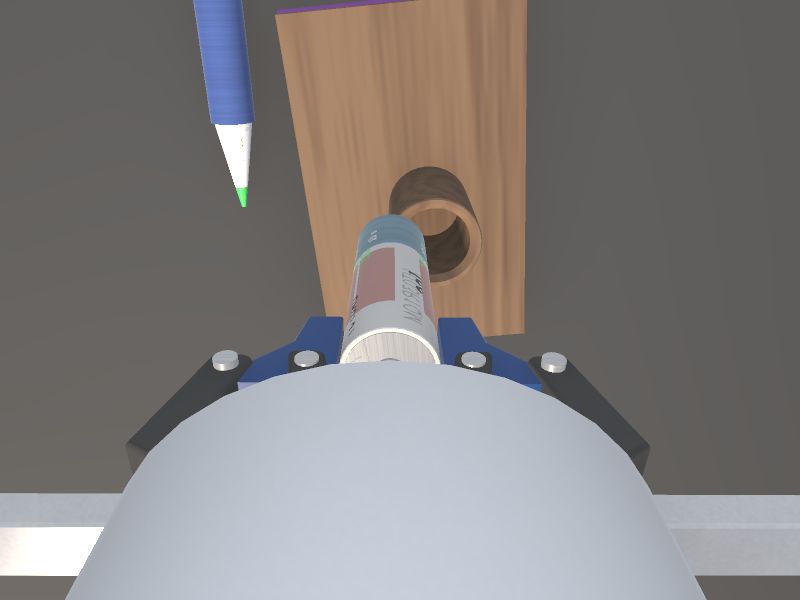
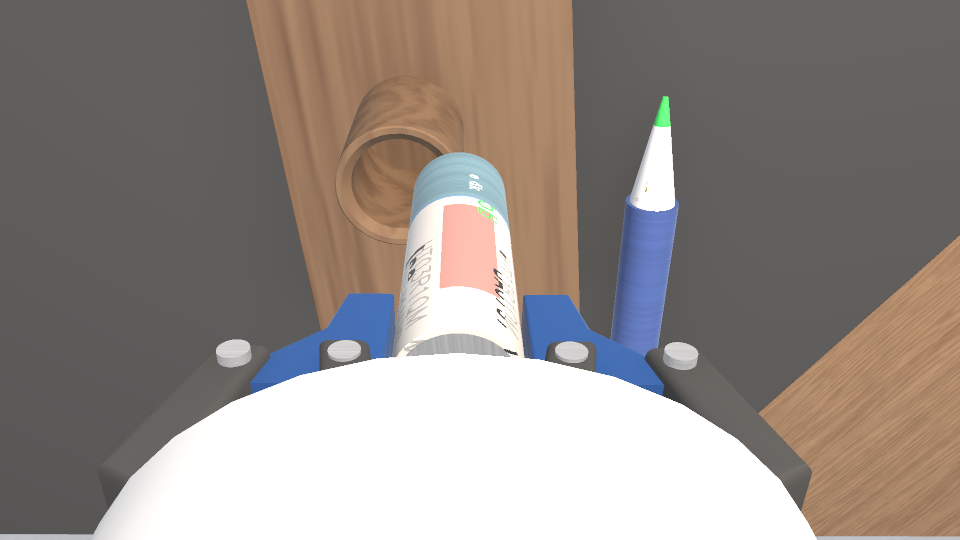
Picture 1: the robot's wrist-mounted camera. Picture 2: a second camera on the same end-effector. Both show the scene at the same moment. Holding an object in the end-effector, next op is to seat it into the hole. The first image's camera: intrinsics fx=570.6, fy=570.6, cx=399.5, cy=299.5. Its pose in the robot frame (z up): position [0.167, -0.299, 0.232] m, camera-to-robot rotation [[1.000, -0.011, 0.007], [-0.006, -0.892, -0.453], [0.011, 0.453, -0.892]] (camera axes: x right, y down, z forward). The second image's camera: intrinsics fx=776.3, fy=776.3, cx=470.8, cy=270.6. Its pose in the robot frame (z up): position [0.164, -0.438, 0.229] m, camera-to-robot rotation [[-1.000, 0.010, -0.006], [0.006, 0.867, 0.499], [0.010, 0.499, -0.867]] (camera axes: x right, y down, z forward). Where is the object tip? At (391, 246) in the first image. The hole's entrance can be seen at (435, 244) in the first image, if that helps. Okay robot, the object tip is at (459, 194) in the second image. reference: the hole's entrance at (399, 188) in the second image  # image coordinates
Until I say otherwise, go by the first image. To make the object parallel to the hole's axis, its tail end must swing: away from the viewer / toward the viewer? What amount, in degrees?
0°
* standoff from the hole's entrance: 0.0026 m
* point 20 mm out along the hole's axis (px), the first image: (439, 270)

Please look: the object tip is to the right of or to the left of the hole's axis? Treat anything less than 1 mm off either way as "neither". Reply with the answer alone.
left

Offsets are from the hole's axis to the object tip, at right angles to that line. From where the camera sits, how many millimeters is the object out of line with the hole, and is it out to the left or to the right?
13.9 mm, to the left

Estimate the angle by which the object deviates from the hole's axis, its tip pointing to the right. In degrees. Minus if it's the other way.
0

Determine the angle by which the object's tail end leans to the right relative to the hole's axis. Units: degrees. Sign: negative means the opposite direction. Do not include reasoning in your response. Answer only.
0
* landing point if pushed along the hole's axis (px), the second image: (459, 190)

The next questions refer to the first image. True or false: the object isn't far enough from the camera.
True

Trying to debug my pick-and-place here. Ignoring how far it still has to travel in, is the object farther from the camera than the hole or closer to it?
Closer
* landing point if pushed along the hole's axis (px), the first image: (391, 243)
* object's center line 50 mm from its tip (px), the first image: (390, 324)
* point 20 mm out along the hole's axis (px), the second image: (392, 227)
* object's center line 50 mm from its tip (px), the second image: (458, 313)
